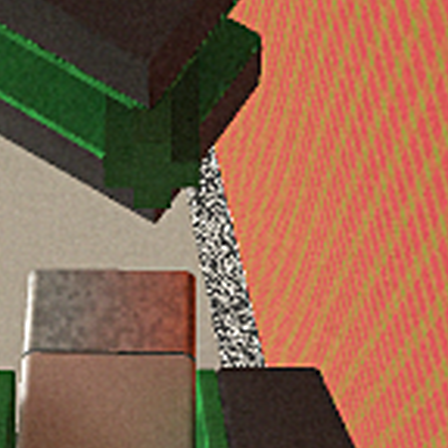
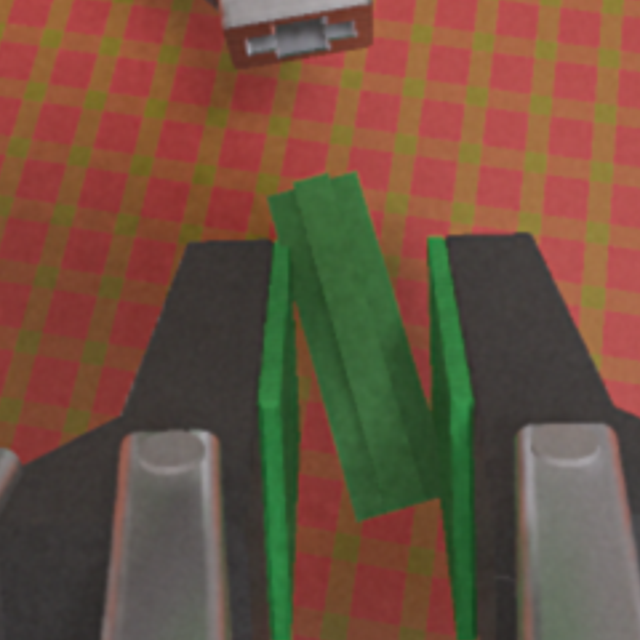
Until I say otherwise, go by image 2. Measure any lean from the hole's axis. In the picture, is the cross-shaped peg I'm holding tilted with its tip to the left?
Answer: Yes

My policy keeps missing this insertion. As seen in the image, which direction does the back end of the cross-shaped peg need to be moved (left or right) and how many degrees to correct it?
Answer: Left, 6 degrees

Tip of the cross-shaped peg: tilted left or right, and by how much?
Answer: Left by 6°

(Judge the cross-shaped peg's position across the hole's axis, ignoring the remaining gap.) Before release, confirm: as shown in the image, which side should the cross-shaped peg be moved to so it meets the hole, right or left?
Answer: Right

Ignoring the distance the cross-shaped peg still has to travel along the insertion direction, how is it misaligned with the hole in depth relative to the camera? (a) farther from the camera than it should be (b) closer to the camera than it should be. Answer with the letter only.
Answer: a

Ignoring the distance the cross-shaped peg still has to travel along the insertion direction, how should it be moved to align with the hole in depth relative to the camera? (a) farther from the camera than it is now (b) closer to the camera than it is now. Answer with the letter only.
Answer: b
